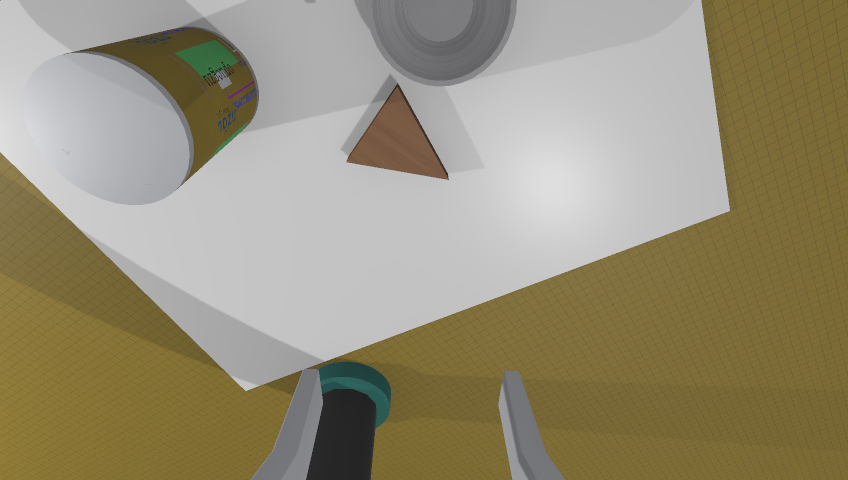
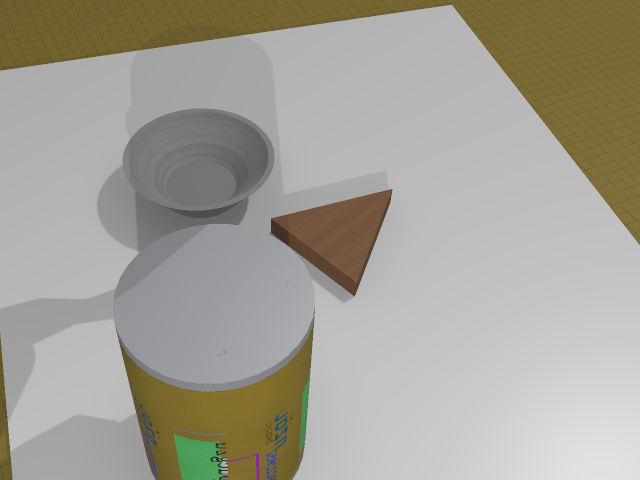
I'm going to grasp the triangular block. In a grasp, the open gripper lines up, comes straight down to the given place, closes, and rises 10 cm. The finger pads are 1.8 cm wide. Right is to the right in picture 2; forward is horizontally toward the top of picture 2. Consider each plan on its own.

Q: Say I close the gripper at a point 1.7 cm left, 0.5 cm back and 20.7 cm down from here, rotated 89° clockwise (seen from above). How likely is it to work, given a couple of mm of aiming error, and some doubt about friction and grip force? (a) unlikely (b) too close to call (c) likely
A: a

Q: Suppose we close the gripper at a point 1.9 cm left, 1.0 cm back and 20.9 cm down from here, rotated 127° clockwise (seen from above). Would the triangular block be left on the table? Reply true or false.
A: false

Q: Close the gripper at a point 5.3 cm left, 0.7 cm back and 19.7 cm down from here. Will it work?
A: No.

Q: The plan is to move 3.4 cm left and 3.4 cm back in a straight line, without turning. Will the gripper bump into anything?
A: No.

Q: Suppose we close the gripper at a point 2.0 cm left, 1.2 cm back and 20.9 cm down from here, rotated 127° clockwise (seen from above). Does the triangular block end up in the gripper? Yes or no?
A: Yes

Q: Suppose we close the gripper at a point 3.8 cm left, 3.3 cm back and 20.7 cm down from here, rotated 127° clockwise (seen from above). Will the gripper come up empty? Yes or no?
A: Yes

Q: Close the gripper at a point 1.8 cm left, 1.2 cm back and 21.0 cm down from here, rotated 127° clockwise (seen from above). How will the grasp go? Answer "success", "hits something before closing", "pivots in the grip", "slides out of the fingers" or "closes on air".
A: success

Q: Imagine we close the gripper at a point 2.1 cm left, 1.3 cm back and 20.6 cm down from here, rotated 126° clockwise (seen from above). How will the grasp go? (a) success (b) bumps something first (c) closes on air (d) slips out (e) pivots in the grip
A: a

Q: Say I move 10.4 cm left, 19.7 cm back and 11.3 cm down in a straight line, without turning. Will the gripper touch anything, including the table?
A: Yes

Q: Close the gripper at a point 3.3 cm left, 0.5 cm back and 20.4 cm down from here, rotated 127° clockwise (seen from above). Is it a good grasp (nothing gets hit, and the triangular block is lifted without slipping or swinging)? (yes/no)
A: no
